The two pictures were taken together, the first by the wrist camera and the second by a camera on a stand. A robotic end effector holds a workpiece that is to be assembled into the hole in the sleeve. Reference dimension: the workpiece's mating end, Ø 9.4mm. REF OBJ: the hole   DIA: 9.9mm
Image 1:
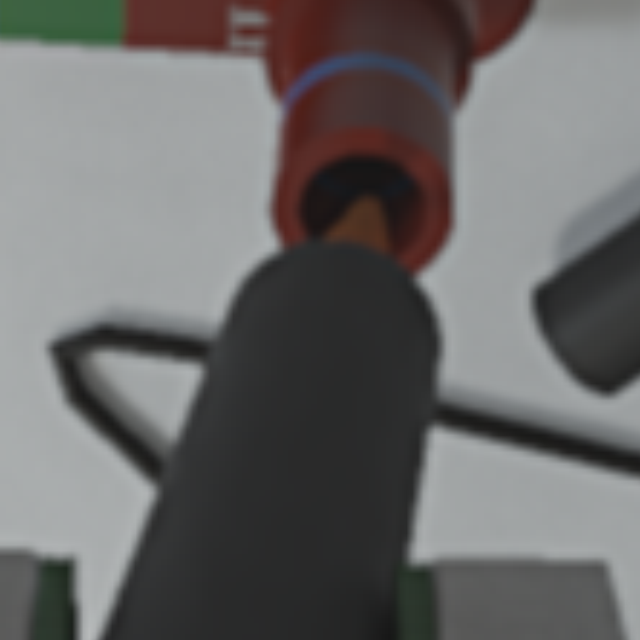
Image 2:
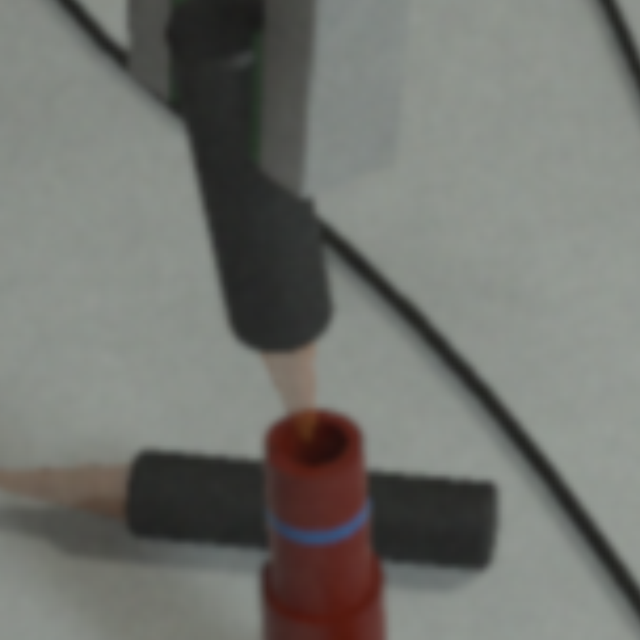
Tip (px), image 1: (368, 209)
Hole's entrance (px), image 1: (362, 210)
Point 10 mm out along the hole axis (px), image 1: (359, 276)
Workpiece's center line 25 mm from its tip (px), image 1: (335, 331)
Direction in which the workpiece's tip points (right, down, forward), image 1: [0.16, -0.30, 0.94]
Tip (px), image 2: (305, 435)
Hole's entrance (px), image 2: (313, 442)
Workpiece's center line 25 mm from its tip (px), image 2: (282, 322)
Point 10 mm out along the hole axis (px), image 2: (310, 389)
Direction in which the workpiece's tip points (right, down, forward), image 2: [0.04, 0.58, 0.81]
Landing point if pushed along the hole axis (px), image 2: (306, 444)
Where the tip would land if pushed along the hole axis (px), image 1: (369, 199)
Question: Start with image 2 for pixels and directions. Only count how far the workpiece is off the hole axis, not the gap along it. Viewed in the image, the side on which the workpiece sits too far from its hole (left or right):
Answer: Left
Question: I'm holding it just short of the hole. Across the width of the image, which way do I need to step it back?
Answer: To the right.
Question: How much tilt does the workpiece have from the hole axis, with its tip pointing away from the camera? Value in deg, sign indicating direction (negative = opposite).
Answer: +9
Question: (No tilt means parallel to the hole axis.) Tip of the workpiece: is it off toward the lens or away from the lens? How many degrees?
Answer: Away from the lens, 9°
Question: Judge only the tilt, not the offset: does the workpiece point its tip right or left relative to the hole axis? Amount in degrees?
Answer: 5° right
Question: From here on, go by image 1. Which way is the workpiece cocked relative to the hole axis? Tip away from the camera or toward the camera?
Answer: Away
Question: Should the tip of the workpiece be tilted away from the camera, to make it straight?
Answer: No
